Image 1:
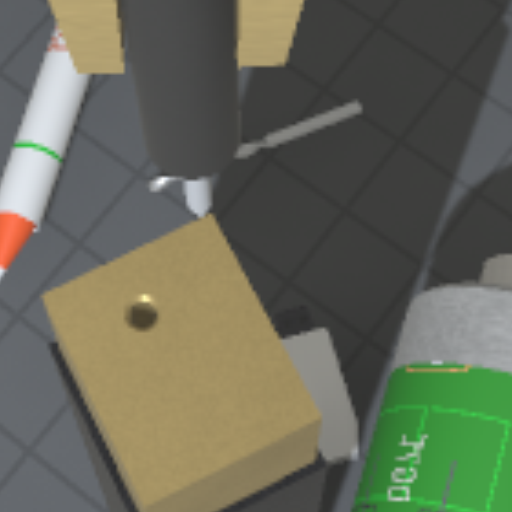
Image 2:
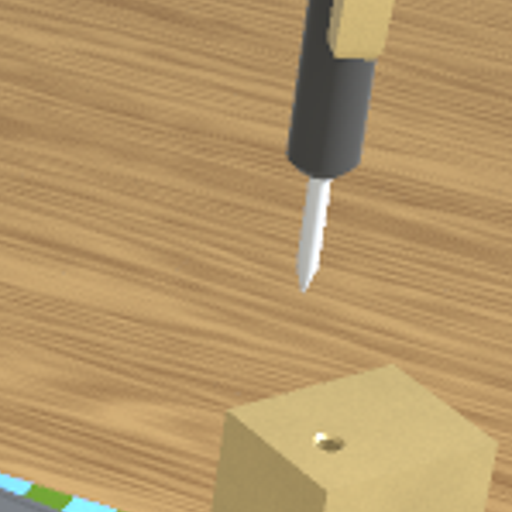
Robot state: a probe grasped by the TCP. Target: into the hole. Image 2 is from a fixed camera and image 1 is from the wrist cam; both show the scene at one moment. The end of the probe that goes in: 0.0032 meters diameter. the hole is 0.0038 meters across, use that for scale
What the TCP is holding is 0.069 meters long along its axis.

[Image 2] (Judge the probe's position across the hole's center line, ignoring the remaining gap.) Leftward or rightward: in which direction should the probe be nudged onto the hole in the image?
Rightward

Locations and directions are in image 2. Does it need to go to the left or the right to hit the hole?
right

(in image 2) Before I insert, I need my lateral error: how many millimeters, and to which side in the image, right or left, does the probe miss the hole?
7.5 mm, left

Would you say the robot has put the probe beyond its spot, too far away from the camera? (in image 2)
Yes
